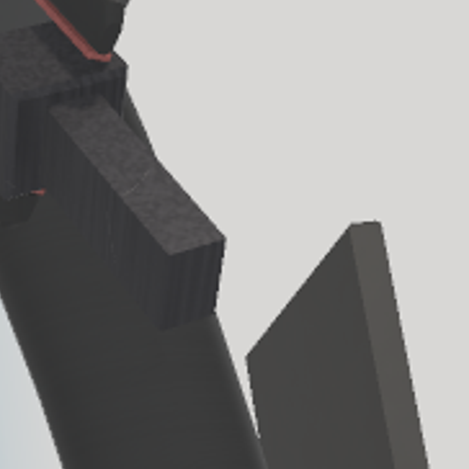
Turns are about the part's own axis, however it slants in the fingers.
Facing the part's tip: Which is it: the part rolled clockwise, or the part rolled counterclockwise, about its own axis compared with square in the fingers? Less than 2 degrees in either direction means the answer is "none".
counterclockwise
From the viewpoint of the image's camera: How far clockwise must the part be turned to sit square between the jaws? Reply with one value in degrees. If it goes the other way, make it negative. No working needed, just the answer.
24
